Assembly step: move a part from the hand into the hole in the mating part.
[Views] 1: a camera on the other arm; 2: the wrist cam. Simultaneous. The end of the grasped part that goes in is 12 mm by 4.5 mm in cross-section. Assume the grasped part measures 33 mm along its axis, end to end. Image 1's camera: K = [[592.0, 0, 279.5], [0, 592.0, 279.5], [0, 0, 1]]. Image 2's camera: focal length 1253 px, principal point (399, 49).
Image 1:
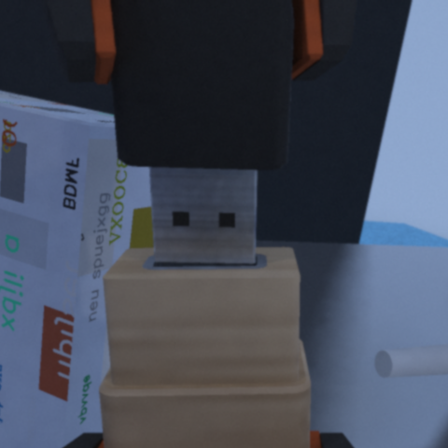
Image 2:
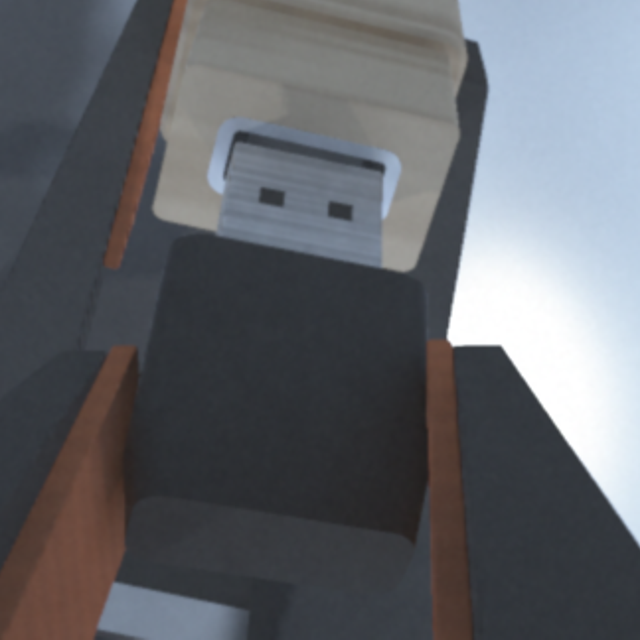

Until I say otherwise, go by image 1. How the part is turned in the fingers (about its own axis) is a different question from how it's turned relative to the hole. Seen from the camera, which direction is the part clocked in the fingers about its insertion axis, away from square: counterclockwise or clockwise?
clockwise
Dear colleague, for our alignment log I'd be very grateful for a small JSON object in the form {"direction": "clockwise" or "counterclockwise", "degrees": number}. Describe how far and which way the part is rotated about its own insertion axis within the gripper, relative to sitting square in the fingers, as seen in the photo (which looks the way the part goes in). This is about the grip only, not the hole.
{"direction": "clockwise", "degrees": 16.9}
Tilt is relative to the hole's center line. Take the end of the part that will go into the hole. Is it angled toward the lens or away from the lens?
Away from the lens
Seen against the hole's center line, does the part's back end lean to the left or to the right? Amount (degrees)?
right, 0.8 degrees
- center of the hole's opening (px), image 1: (206, 261)
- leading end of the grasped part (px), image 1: (206, 256)
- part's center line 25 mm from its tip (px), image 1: (202, 37)
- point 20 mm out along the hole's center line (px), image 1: (200, 91)
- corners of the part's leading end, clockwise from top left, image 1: (159, 248), (255, 250), (255, 265), (154, 263)
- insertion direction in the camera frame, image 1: [0.00, 0.96, 0.29]
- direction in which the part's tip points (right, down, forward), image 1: [-0.04, 0.90, 0.44]
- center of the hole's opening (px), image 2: (304, 172)
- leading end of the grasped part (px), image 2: (304, 176)
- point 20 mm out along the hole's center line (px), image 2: (289, 330)
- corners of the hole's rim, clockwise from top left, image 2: (234, 128), (387, 163), (371, 214), (221, 181)
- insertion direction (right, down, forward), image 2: [-0.02, -0.43, 0.90]
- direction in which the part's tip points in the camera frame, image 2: [0.00, -0.58, 0.82]
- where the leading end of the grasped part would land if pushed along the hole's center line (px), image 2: (304, 172)
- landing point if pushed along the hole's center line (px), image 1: (206, 261)
